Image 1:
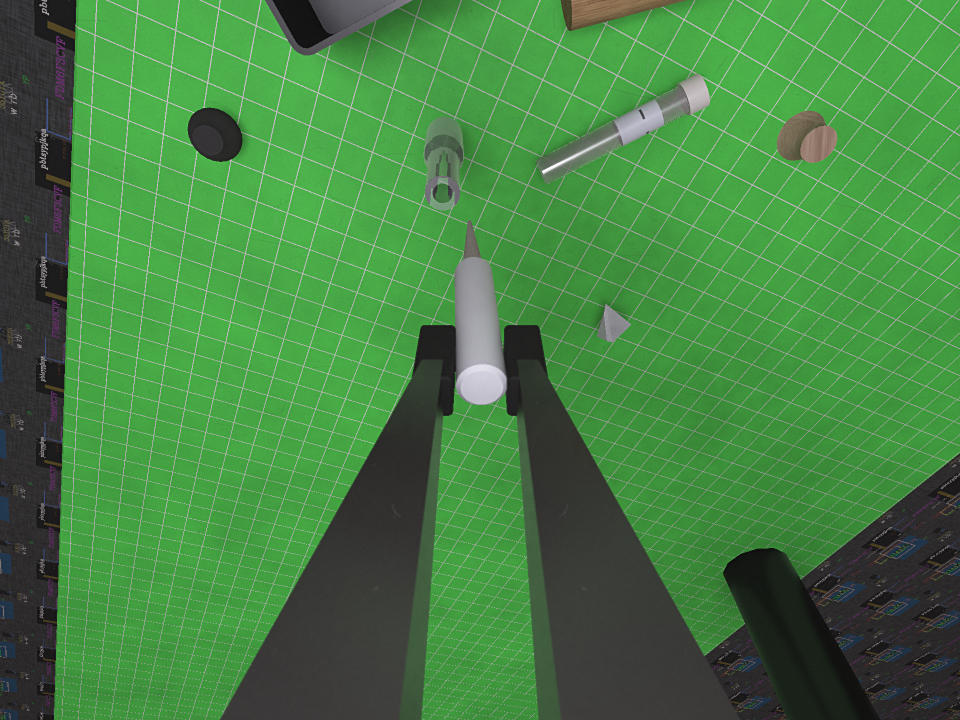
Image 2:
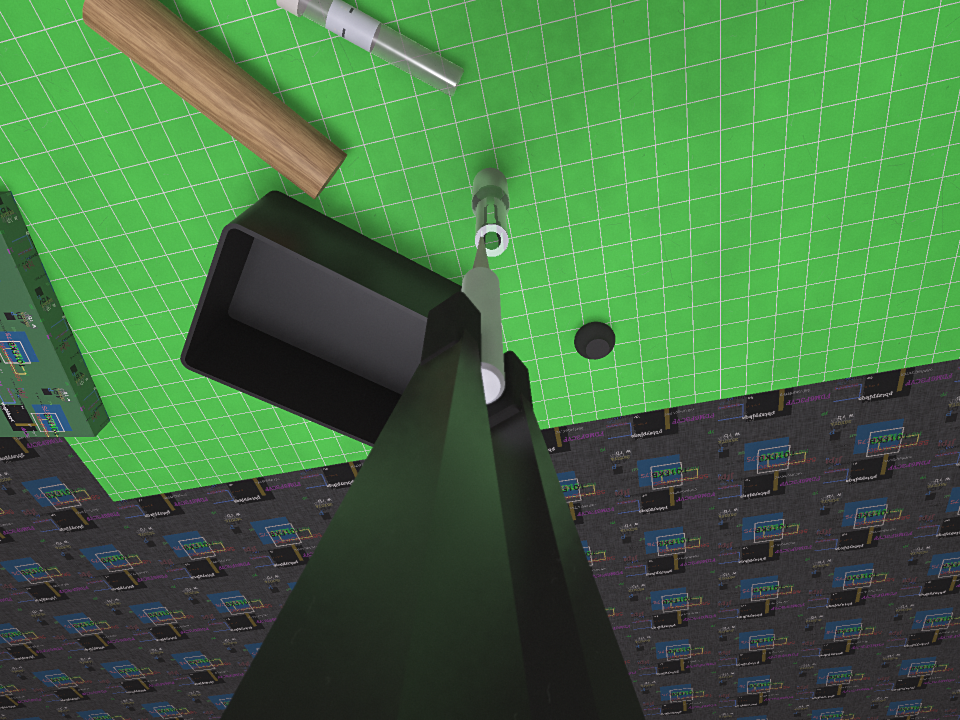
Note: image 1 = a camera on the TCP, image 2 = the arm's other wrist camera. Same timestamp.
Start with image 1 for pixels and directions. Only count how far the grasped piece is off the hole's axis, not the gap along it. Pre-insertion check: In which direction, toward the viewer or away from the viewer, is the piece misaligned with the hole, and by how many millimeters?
Away from the viewer, 2 mm

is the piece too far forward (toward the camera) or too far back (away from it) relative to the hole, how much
too far back, 2 mm

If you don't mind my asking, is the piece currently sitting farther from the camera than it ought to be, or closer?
farther

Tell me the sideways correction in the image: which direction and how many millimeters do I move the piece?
Left, 10 mm

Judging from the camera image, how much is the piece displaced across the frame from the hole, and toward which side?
10 mm toward the right

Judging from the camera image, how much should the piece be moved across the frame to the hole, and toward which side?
10 mm toward the left
